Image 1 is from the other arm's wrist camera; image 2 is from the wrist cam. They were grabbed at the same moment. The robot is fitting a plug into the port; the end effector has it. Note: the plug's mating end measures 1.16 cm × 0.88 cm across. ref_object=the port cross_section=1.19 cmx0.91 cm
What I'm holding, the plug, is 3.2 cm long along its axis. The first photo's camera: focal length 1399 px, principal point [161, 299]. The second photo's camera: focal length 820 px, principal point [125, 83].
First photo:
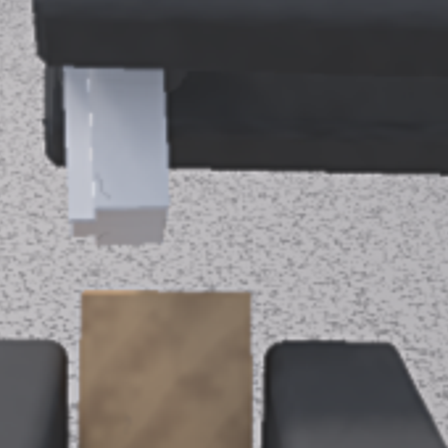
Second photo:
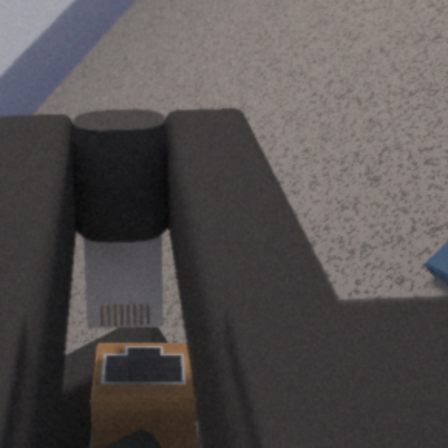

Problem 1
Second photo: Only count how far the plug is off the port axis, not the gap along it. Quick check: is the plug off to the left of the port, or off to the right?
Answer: It's off to the left.
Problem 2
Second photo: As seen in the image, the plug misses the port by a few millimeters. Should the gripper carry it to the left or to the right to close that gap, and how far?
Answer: To the right, 3 mm
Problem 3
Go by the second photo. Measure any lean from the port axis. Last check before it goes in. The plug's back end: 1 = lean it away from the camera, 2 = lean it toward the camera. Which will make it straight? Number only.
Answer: 2
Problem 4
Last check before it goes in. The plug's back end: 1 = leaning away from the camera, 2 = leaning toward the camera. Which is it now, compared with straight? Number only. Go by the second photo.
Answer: 1
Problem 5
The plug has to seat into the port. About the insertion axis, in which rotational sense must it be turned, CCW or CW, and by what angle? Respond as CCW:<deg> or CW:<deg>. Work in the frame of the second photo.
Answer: CW:3
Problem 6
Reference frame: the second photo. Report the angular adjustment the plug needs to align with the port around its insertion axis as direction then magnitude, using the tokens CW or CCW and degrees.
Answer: CW 3
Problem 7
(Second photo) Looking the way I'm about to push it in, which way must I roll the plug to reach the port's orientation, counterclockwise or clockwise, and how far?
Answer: Clockwise, 3°.
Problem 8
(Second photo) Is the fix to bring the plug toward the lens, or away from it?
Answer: Toward the lens, 3 mm.
